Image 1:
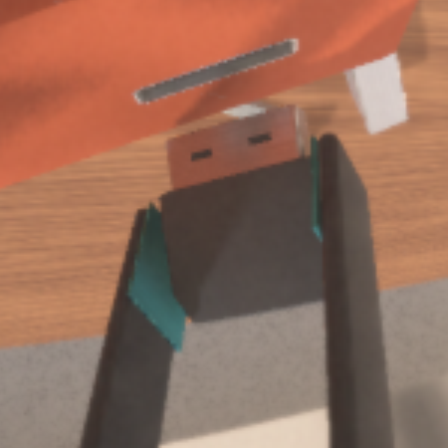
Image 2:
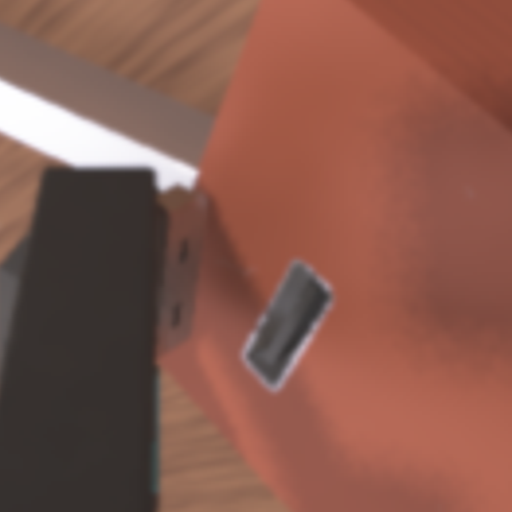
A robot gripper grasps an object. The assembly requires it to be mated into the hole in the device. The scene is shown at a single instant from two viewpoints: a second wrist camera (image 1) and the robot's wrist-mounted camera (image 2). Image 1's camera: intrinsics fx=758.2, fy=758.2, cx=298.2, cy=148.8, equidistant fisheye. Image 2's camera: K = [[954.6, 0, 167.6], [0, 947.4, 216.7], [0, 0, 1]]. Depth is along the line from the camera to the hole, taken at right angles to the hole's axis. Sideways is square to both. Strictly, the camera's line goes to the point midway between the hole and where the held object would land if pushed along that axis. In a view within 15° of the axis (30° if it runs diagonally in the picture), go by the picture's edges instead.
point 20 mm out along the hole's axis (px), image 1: (254, 184)
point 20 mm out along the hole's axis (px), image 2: (190, 393)
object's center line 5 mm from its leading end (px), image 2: (162, 274)
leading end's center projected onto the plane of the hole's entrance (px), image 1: (224, 100)
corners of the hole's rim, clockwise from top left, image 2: (297, 258), (334, 294), (274, 390), (243, 357)
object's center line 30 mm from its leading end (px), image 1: (259, 284)
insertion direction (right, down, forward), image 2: [0.73, -0.39, 0.55]

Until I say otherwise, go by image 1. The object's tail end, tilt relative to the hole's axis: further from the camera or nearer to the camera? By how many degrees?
nearer, 3°

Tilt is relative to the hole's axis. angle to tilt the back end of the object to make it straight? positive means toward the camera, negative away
-3°
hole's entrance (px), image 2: (285, 328)

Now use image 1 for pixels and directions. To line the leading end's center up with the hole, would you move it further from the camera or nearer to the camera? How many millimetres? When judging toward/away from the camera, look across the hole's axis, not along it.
nearer, 17.9 mm

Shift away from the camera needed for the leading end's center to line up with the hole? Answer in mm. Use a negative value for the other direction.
-17.9
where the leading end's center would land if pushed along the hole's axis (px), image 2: (207, 249)

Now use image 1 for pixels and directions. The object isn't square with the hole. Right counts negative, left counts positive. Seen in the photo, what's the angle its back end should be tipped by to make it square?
-9°
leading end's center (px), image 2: (183, 263)

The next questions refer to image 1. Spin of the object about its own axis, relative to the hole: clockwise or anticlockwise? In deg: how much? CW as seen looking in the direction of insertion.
anticlockwise, 20°
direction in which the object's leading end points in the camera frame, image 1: [-0.17, -0.95, 0.26]
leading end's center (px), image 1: (233, 125)
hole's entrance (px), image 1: (216, 71)

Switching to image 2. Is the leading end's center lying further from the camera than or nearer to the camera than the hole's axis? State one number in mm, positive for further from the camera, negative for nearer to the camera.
6.0
